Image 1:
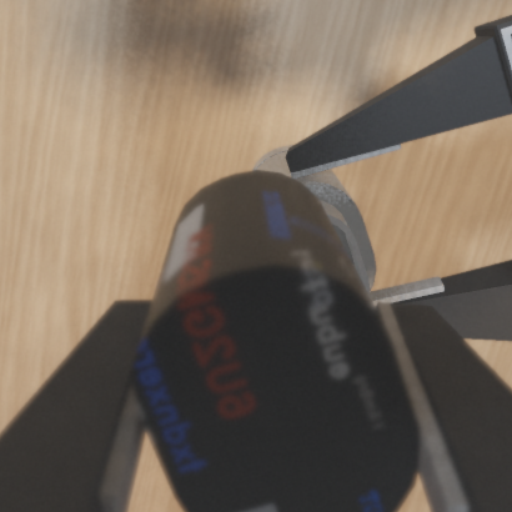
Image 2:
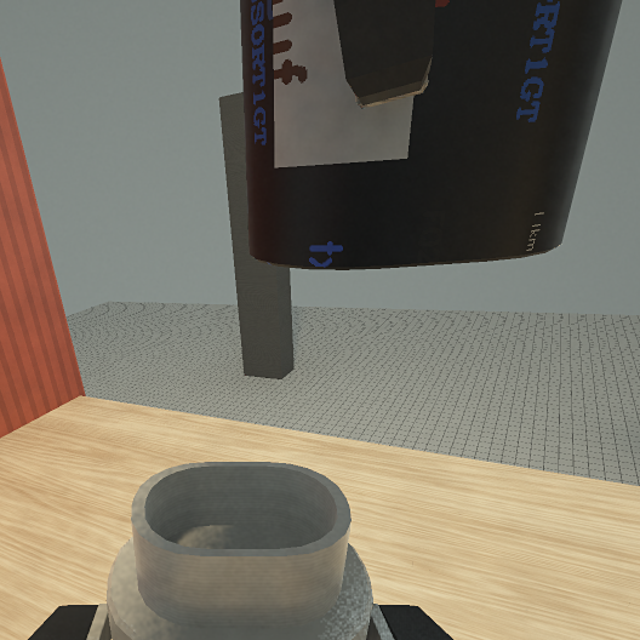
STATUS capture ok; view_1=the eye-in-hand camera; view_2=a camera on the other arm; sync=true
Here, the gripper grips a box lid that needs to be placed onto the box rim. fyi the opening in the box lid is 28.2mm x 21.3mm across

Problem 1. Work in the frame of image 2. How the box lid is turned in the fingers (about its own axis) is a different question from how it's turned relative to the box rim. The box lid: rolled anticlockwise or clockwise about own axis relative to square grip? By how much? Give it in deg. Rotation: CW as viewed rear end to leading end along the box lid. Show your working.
Across its leading end, its midline runs from (249, 255) to (538, 235)
Square in the fingers, that would run from (254, 248) to (558, 242)
So it's rolled about 19° anticlockwise
Answer: 19° anticlockwise
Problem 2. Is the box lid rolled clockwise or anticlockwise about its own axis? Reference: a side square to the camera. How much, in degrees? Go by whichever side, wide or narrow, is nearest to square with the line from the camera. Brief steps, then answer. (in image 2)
Across its leading end, its midline runs from (249, 255) to (538, 235)
Square to the camera, that would run from (253, 248) to (557, 242)
So it's rolled about 18° anticlockwise
Answer: 18° anticlockwise
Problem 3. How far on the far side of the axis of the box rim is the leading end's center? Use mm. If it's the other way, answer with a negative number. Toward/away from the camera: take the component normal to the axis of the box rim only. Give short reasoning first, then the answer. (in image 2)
Image 2: leading end at (392, 245), box rim at (240, 502)
Image 1: leading end at (261, 268), box rim at (318, 273)
Let g be the gap along the axis, d the offset away from image 2's camera, and s the offset to the right in image 2
s ≈ 14.6 mm
In image 2 it looks 28.2 mm out along the axis: 0.82 g + 0.57 d - 0.08 s = 28.2
In image 1 it looks -8.2 mm across the axis (right is positive): -0.99 d + 0.17 s = -8.2
Solving: g = 28.3 mm, d = 10.8 mm
Answer: 10.8
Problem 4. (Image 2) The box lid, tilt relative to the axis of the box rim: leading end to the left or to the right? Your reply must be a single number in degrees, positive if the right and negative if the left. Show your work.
Leading end at (392, 245)
10 mm back along its center line: (402, 139)
If it were straight, that would be at (408, 139)
The difference has a component of 6.3 px to the left
At about 10.5 px/mm, that's 6.3 / 10.5 = 0.6 mm
Its rear end leans asin(0.6 / 10) = 3° that way, so its leading end points to the right
Answer: 3
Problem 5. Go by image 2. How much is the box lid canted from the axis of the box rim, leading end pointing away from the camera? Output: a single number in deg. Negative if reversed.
2
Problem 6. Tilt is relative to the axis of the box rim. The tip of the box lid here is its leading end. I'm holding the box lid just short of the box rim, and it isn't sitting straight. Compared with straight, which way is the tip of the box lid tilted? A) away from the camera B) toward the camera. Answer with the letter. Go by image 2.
A
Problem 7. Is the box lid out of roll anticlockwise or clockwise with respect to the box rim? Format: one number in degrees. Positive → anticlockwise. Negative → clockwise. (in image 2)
0
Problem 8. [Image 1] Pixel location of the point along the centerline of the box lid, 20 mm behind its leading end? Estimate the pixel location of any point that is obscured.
(270, 347)
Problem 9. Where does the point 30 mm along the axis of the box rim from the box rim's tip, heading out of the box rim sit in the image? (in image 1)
(343, 354)
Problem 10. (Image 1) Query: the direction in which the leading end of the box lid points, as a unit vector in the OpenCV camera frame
[-0.01, -0.18, 0.98]
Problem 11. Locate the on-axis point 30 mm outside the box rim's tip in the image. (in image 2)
(246, 238)
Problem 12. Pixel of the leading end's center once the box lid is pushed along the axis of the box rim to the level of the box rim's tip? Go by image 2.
(358, 469)
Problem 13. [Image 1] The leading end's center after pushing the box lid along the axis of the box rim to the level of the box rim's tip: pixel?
(259, 212)
